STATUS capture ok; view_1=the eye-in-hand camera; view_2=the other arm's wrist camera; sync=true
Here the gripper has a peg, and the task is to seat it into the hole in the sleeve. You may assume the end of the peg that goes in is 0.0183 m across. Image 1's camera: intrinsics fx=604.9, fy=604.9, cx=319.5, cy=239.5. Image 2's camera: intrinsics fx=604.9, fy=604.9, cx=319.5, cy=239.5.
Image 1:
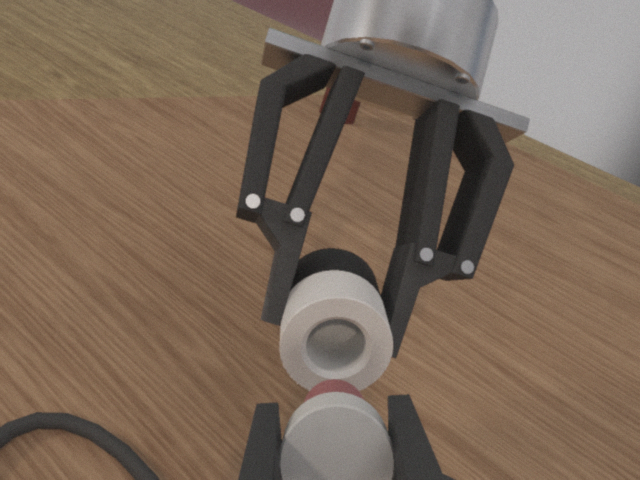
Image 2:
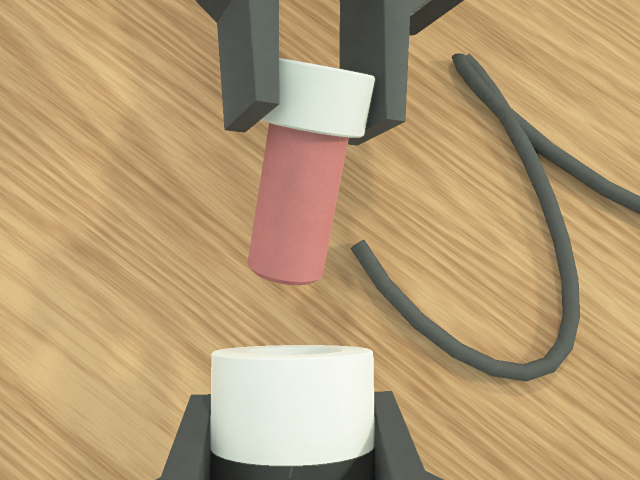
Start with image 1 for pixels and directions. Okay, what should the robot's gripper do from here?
Swing the peg's back end 23 degrees away from the viewer, pivoting on its tip. Move the peg 0.0023 m to the right and 0.0098 m toward the viewer. Then slide it straight in.
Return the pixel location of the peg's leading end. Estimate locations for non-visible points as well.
[334, 410]
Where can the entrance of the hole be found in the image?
[336, 348]
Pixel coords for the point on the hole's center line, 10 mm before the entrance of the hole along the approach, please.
[338, 366]
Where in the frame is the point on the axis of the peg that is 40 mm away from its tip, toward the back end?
[336, 451]
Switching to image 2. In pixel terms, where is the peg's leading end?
[284, 273]
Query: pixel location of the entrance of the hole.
[292, 350]
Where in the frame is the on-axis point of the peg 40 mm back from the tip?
[313, 105]
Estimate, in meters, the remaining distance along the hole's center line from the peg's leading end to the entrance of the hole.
0.0176 m
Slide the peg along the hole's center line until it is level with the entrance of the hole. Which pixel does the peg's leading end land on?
[284, 347]
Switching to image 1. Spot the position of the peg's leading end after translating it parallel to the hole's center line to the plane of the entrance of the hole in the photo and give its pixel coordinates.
[331, 376]
